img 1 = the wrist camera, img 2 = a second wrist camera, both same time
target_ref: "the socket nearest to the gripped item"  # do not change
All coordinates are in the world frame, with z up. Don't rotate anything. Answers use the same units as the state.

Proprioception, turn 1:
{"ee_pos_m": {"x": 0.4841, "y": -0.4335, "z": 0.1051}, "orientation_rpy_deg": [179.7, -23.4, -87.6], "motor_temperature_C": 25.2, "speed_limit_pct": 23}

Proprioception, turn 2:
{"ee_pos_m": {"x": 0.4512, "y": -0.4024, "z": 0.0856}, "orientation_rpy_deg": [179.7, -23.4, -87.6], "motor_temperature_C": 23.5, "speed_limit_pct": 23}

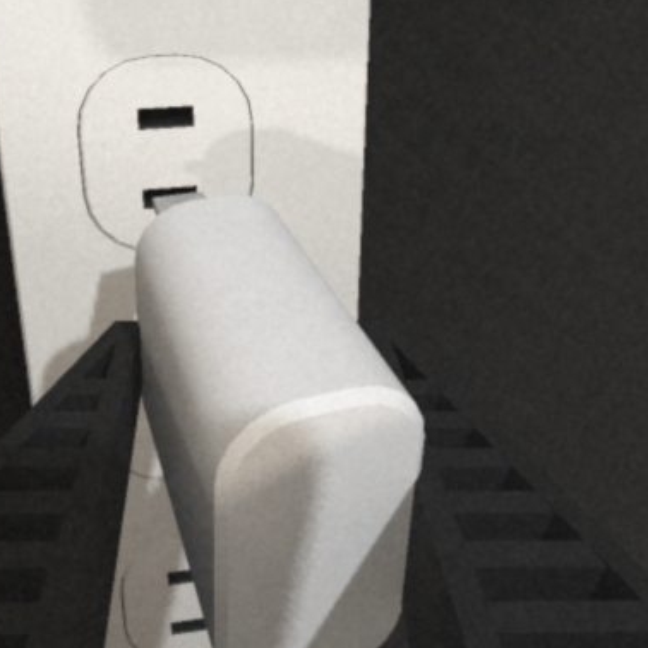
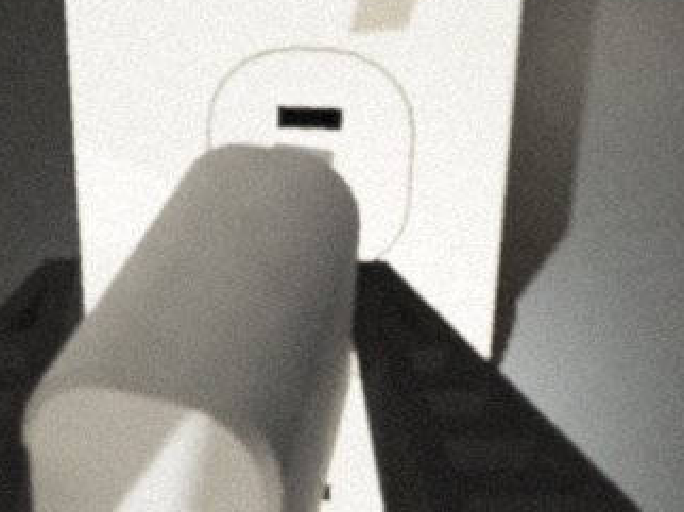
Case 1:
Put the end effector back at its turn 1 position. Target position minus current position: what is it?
{"x": 0.0329, "y": -0.0311, "z": 0.0195}
